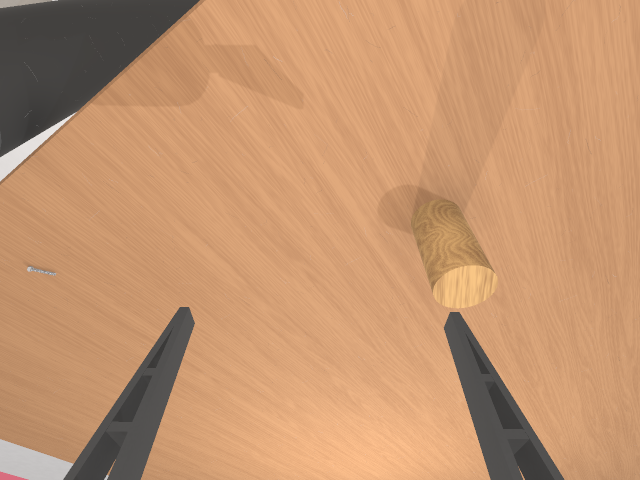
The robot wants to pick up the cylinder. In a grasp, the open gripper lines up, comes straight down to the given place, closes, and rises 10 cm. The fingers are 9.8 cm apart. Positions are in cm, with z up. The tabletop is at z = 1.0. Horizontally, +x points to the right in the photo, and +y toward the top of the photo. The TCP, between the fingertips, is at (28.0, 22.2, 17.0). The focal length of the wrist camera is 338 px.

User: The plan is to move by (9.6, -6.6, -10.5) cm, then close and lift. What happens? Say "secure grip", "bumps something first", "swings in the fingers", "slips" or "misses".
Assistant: secure grip
